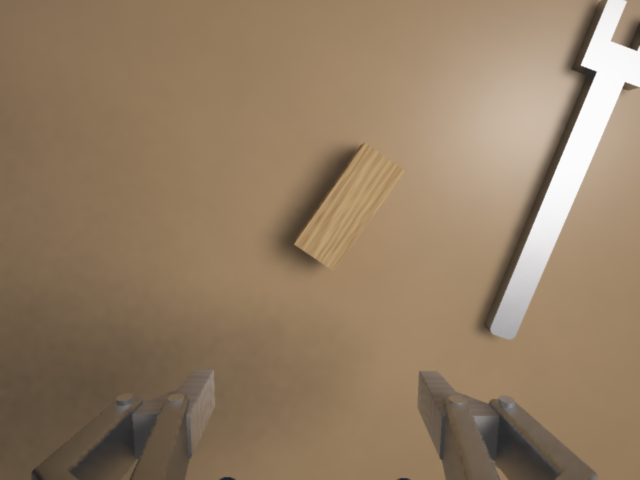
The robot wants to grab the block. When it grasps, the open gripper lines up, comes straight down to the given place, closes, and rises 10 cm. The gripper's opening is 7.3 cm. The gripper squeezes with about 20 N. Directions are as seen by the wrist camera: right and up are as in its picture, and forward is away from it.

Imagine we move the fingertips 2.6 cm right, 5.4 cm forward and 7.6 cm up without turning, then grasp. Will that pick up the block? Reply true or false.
true

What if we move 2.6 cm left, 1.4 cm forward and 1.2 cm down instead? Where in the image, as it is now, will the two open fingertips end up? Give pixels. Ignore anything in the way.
[156, 407] and [343, 408]

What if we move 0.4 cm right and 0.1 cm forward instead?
[225, 387] and [427, 389]

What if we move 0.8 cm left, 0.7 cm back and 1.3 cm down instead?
[186, 433] and [399, 434]

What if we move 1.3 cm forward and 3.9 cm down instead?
[222, 476] and [410, 477]

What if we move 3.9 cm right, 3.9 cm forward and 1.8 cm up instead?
[323, 319] and [484, 320]

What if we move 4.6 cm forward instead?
[239, 353] and [395, 354]

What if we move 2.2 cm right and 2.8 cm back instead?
[266, 420] and [515, 422]
